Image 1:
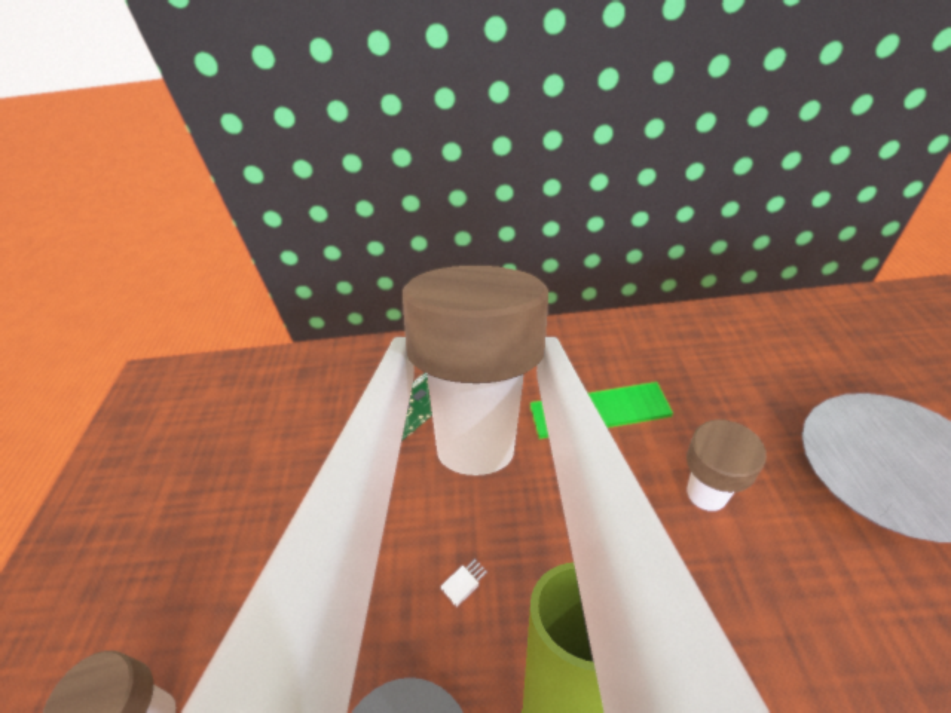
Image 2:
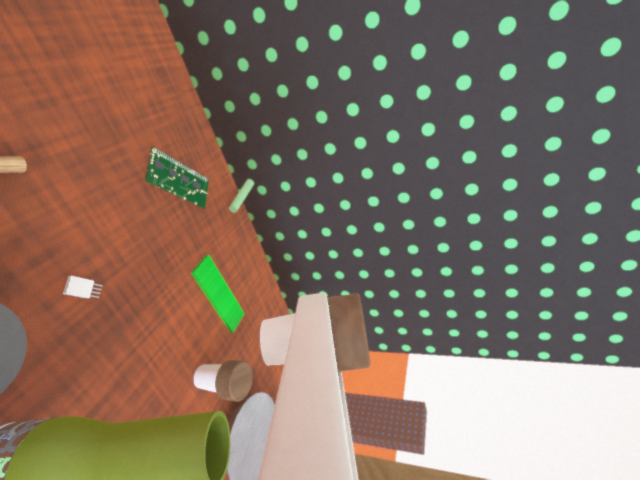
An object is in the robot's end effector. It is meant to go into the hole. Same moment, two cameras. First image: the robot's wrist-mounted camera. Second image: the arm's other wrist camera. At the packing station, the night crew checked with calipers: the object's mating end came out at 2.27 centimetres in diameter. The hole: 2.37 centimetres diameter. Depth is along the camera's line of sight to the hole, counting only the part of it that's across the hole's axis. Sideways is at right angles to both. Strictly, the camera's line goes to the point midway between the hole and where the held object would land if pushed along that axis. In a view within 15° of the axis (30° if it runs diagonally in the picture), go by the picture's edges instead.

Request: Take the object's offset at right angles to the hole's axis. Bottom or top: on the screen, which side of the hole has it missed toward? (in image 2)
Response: top
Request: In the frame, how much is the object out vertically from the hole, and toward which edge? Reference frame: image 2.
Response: 39.1 mm, toward the top edge
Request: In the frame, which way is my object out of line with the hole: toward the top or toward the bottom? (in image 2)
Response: top
